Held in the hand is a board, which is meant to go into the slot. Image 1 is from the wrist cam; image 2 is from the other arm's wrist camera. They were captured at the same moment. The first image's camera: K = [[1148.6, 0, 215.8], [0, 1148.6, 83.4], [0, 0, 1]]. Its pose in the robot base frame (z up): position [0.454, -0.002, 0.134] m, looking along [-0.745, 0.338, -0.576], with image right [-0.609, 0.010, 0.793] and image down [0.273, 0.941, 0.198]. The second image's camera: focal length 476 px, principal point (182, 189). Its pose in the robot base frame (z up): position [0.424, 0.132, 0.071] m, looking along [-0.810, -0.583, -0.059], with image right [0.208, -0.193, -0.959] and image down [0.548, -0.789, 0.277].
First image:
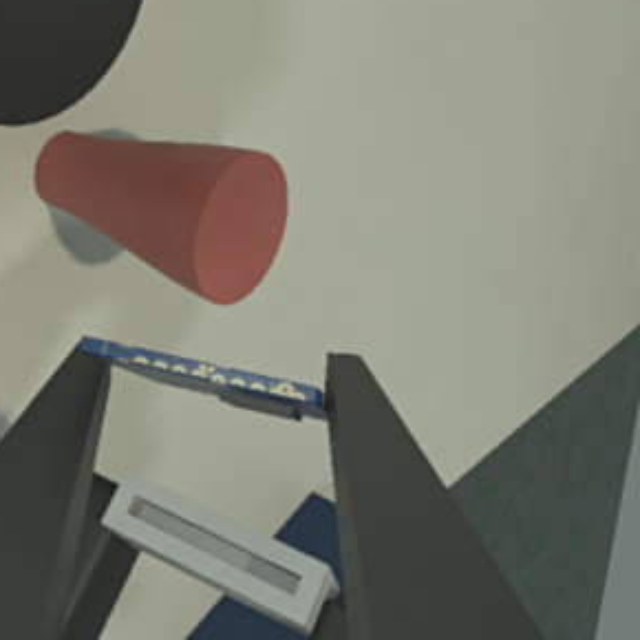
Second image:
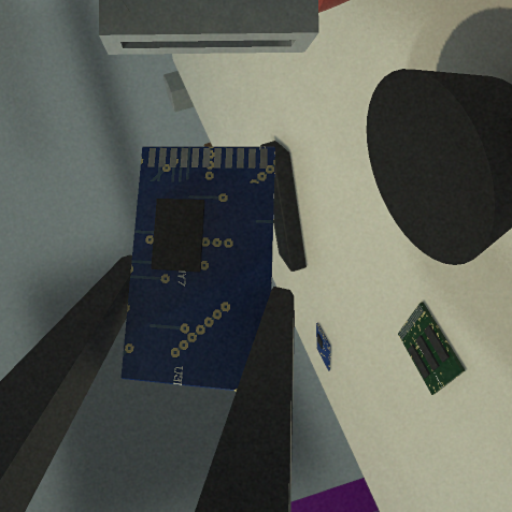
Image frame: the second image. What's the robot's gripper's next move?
Swing the board's rear end 4° to the right and 10° away from the viewer, pivoting on its tip. Twist it 11° clockwise, as seen from its rear end. Shift the board 1.7 cm toward the viewer. Then slide it straight in.
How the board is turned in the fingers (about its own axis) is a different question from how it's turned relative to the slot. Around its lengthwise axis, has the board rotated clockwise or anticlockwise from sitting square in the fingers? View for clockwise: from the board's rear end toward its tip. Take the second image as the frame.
clockwise
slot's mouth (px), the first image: (212, 543)
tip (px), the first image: (249, 397)
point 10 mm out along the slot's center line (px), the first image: (199, 531)
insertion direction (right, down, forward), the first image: [0.15, 0.50, 0.85]
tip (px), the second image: (207, 147)
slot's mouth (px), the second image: (207, 44)
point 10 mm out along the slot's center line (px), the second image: (208, 112)
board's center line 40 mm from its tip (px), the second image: (193, 383)
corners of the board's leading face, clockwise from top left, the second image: (142, 145), (275, 146), (275, 149), (144, 148)
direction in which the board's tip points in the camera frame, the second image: [0.07, -0.97, 0.23]
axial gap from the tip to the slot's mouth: 1.3 cm
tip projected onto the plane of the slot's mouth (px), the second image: (206, 78)
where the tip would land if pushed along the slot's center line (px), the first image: (261, 422)
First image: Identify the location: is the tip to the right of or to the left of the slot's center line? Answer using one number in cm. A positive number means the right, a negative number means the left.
0.7
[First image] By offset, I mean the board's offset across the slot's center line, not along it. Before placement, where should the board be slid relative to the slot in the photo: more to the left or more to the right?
It should be slid more to the left.
